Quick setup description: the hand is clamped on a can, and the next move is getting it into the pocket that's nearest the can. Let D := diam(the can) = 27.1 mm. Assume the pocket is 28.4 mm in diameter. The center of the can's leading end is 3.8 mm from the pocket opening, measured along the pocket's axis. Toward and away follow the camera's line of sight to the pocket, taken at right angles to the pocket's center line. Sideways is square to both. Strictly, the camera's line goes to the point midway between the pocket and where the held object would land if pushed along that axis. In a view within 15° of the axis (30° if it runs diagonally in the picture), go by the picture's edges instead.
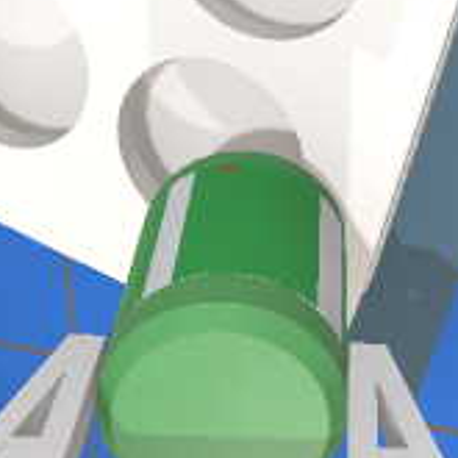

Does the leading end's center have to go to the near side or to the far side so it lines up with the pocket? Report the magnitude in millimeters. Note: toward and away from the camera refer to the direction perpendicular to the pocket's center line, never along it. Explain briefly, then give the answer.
Leading end at [245, 231], pocket at [208, 151]
Gap along the axis ≈ 3.8 mm
Pushed straight in, it lands at [256, 215]
Its miss has a component of 18.5 px to the far side
Scale that way ≈ 5.83 px/mm
Offset = 18.5 / 5.83 = 3.2 mm
Final answer: 3.2 mm to the near side

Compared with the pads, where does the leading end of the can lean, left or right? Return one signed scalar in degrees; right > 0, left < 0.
-1

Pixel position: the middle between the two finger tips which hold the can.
[227, 356]

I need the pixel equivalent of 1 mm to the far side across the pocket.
5.9

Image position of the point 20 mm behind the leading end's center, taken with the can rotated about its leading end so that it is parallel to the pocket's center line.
[178, 328]
